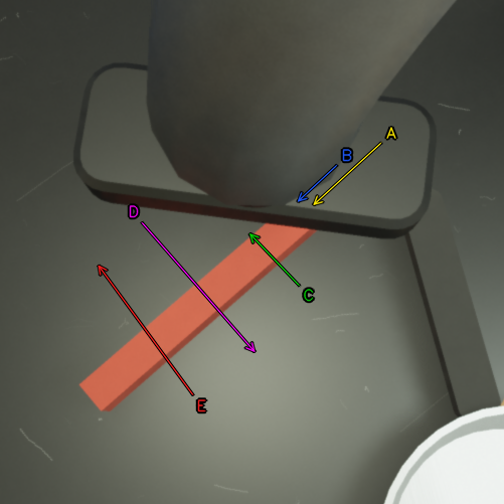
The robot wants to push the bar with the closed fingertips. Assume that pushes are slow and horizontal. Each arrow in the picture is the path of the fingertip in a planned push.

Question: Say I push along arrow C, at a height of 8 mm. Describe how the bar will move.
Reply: It slides, and turns counterclockwise by about 20° (seen from above).
